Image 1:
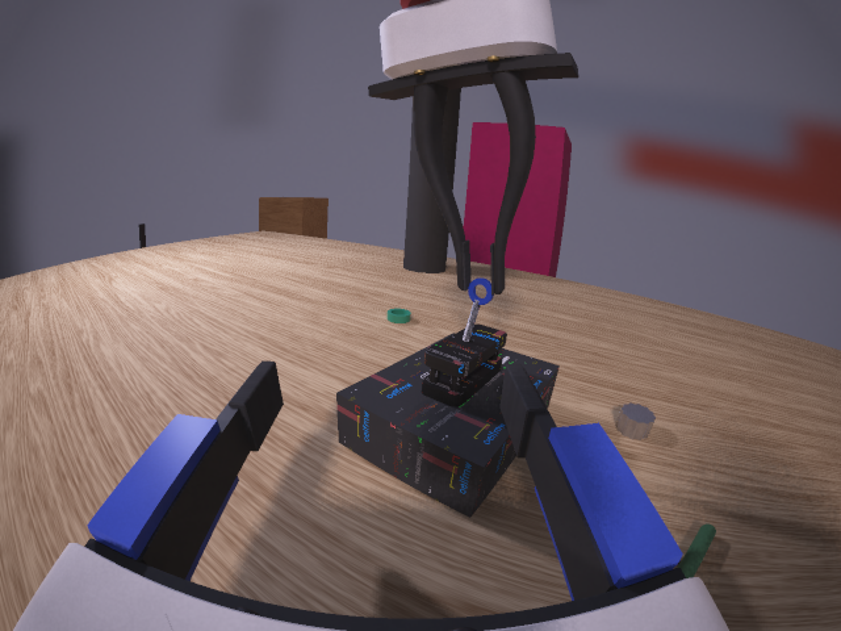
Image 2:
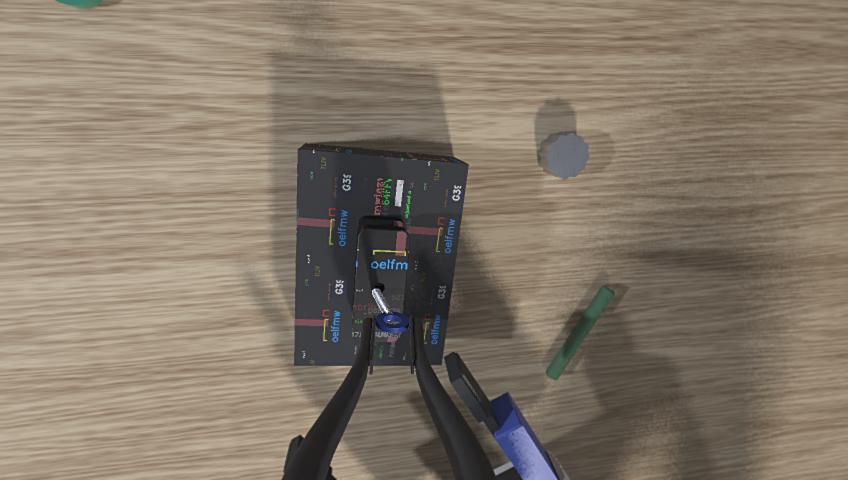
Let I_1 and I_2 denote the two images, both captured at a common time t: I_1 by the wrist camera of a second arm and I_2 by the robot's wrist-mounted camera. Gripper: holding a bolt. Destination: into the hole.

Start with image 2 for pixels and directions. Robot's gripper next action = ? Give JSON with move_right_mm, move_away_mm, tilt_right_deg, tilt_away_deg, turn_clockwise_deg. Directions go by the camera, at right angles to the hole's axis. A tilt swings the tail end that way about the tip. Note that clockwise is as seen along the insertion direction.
{"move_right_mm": 1.9, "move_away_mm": -1.6, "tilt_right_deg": -10, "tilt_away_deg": -3, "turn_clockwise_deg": 0}
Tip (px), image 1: (465, 340)
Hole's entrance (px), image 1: (469, 340)
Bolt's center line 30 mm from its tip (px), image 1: (481, 288)
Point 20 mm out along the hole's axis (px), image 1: (474, 304)
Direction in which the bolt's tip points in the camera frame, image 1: [-0.22, 0.89, 0.40]
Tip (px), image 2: (376, 291)
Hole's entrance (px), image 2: (379, 287)
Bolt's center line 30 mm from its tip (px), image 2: (393, 324)
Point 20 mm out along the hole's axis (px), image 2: (382, 307)
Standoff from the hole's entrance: 0.5 mm
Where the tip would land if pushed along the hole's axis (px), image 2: (376, 291)
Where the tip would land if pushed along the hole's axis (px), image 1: (465, 340)
